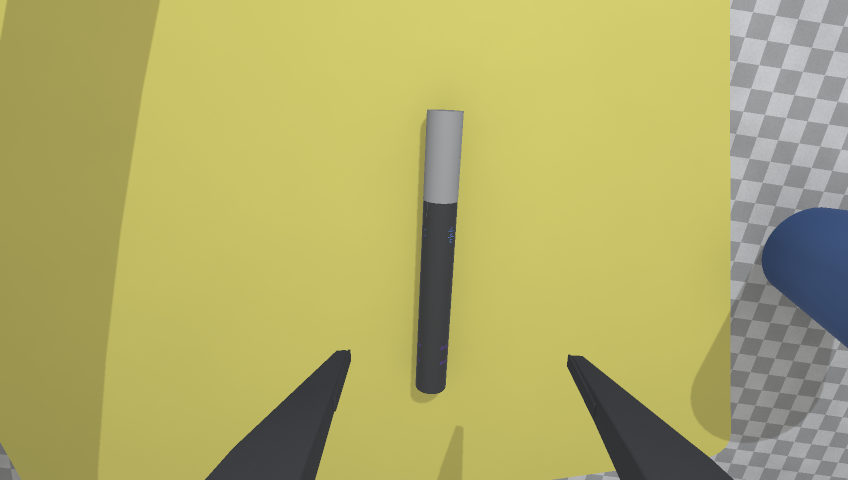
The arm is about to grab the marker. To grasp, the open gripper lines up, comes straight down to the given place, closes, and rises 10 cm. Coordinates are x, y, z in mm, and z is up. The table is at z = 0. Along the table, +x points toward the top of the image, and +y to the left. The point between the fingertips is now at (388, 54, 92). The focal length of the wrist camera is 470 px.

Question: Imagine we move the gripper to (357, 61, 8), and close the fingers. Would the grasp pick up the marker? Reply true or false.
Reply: true
